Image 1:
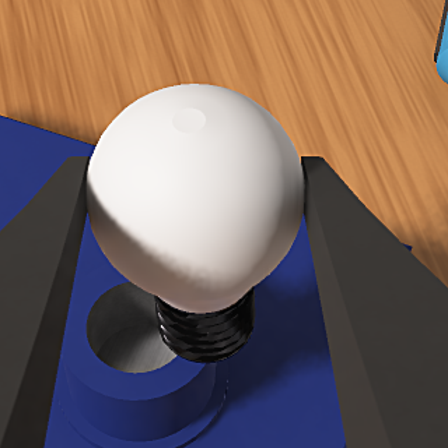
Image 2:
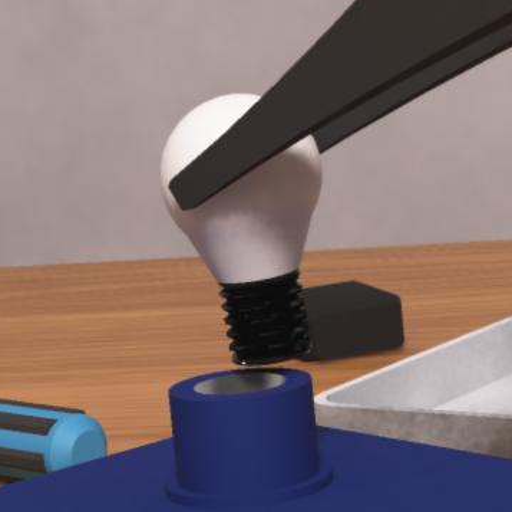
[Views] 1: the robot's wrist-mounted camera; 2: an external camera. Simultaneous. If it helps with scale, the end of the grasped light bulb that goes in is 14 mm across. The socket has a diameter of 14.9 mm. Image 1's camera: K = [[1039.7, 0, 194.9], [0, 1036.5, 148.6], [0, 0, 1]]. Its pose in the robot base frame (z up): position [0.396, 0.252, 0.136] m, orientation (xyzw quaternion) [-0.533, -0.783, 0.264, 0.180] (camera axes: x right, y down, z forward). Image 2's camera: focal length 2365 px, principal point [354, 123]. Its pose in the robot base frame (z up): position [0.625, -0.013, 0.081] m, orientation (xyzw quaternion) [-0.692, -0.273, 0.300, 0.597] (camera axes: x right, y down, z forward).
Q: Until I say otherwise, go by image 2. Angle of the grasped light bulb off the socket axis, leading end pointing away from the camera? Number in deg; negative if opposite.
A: 1
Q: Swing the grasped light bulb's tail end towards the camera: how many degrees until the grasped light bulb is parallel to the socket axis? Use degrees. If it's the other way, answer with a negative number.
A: -1
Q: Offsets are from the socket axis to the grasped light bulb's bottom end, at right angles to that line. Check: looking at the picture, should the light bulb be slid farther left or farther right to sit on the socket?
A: Farther left
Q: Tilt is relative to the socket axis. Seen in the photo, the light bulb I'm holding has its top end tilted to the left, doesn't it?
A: Yes
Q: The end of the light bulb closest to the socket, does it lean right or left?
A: It leans right.
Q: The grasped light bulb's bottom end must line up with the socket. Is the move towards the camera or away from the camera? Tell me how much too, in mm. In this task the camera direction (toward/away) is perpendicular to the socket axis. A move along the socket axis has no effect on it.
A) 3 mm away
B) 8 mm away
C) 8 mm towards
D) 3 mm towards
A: C
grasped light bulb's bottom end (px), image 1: [206, 322]
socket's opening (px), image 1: [137, 325]
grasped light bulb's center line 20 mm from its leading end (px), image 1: [199, 241]
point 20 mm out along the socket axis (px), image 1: [130, 252]
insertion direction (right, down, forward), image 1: [0.00, 0.61, 0.80]
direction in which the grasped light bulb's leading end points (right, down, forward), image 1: [0.05, 0.65, 0.76]
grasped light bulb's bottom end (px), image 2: [272, 355]
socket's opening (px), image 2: [239, 383]
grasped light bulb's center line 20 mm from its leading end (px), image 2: [251, 236]
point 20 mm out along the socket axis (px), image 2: [228, 260]
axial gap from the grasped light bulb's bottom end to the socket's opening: 2 mm
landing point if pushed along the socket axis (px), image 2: [273, 369]
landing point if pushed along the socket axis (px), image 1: [206, 330]
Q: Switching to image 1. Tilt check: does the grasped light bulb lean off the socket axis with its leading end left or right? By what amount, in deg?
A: 3° right
